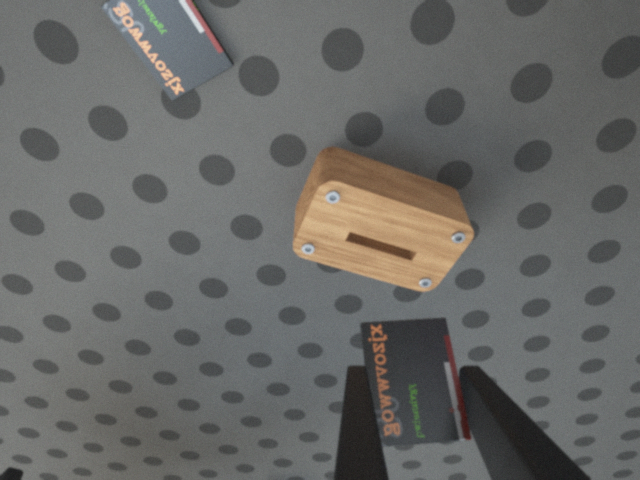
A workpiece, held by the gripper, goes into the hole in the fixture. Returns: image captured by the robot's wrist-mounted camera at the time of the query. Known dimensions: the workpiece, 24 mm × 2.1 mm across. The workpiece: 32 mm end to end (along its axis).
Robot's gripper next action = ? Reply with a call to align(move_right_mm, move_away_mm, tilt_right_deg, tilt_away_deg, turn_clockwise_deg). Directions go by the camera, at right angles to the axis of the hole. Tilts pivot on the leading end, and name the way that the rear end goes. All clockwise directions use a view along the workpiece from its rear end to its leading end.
align(-2.9, 4.4, 0, -20, 21)
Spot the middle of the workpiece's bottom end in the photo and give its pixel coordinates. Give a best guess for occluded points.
(402, 321)
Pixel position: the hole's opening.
(381, 246)
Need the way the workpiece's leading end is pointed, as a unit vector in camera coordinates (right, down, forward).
[-0.07, -0.86, 0.51]
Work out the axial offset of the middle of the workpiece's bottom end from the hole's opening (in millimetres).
38.4 mm
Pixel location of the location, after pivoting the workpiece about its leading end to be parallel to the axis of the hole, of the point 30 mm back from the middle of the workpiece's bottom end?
(419, 420)
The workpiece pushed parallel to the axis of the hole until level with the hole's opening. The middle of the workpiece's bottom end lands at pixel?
(388, 235)
